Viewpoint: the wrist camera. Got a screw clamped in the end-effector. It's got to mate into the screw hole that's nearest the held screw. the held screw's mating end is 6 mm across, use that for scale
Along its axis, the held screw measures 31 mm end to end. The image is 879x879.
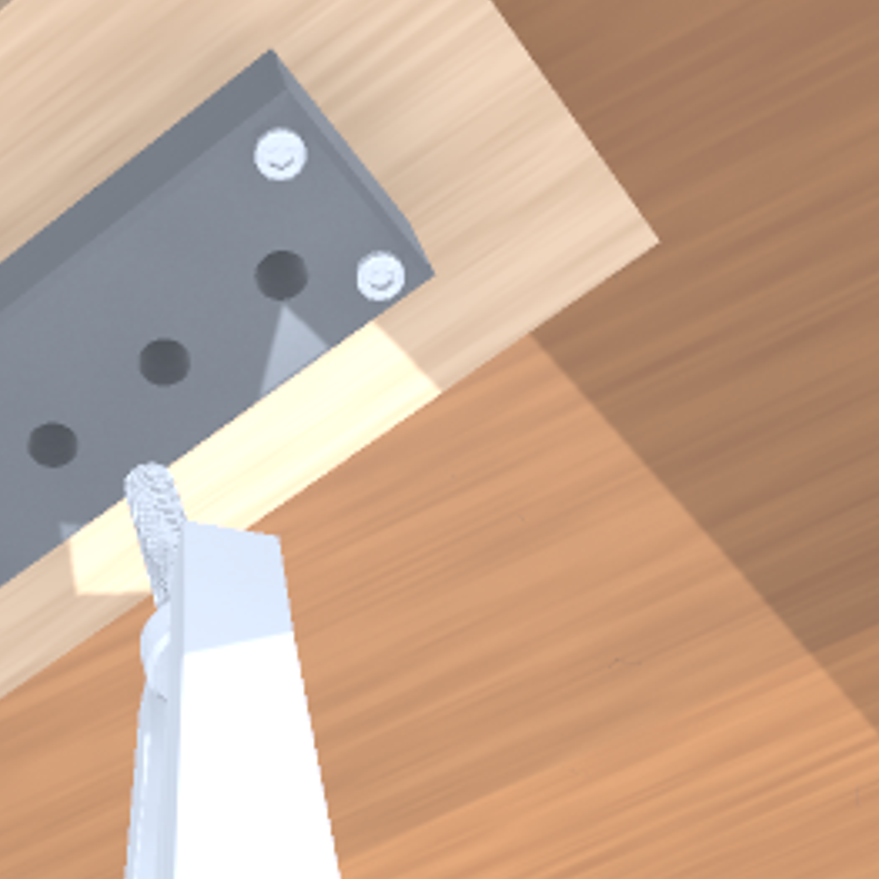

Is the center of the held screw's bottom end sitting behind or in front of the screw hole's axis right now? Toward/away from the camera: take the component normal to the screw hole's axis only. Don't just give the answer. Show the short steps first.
Leading end at (148, 483), screw hole at (164, 362)
Gap along the axis ≈ 25.3 mm
Pushed straight in, it lands at (144, 380)
Its miss has a component of 16.4 px away from the viewer
Scale that way ≈ 6.71 px/mm
Offset = 16.4 / 6.71 = 2.4 mm
=> behind

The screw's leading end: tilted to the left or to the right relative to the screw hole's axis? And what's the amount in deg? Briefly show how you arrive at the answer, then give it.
Leading end at (148, 483)
10 mm back along its center line: (164, 534)
If it were straight, that would be at (150, 533)
The difference has a component of 14.2 px to the right
At about 9.19 px/mm, that's 14.2 / 9.19 = 1.5 mm
Its rear end leans asin(1.5 / 10) = 9° that way, so its leading end points to the left
=> 9° left

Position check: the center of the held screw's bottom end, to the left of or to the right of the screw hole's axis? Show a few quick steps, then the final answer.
Leading end at (148, 483), screw hole at (164, 362)
Gap along the axis ≈ 25.3 mm
Pushed straight in, it lands at (144, 380)
Its miss has a component of 20.3 px to the left
Scale that way ≈ 7.6 px/mm
Offset = 20.3 / 7.6 = 2.7 mm
=> left
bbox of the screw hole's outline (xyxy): [138, 339, 190, 385]
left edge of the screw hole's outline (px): (138, 363)
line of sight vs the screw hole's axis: 28°
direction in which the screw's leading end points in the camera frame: [-0.21, -0.45, 0.87]
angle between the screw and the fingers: 13°
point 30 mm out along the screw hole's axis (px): (172, 486)
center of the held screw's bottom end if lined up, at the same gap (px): (170, 464)
